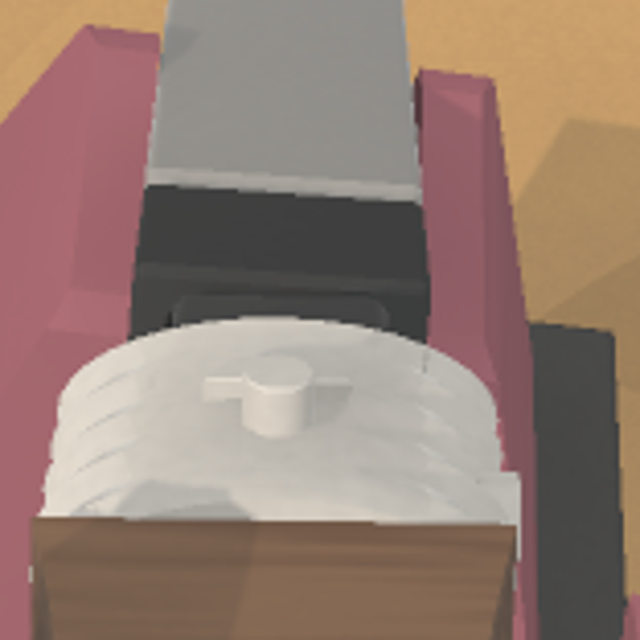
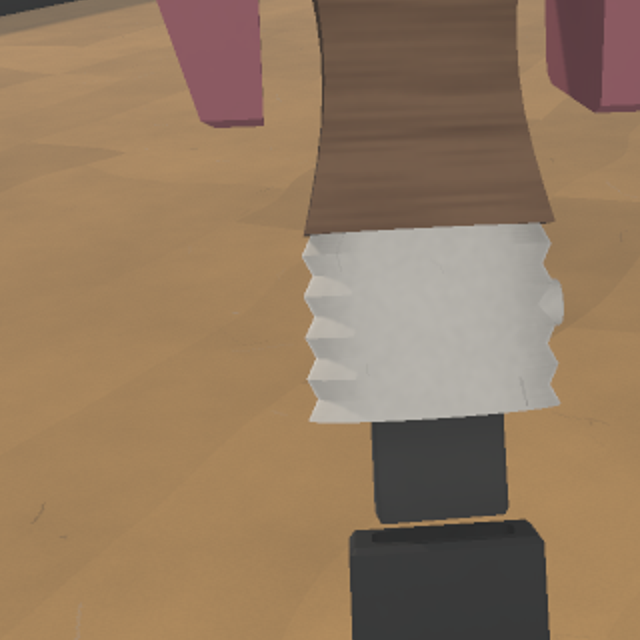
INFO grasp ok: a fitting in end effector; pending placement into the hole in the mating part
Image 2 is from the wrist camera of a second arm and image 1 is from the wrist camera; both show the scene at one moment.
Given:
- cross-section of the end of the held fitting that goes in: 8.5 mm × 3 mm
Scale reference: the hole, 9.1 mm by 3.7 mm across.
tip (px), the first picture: (280, 330)
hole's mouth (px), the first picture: (277, 353)
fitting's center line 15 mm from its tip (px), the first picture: (274, 542)
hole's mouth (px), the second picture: (443, 533)
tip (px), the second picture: (441, 515)
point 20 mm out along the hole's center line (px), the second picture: (428, 217)
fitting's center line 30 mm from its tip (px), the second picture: (417, 55)
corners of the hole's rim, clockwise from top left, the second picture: (371, 532), (512, 523), (519, 533), (372, 543)
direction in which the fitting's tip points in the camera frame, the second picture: [0.06, 0.99, -0.10]
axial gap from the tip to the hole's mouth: 0.0008 m
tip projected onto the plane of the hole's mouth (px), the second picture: (442, 528)
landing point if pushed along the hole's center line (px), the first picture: (280, 320)

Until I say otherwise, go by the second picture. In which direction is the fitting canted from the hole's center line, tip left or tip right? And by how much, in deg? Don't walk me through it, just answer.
right, 0.3 degrees

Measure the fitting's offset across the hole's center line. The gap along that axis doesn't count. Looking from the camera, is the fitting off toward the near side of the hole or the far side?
Far side

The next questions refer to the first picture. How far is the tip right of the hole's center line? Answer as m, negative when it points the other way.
0.0001
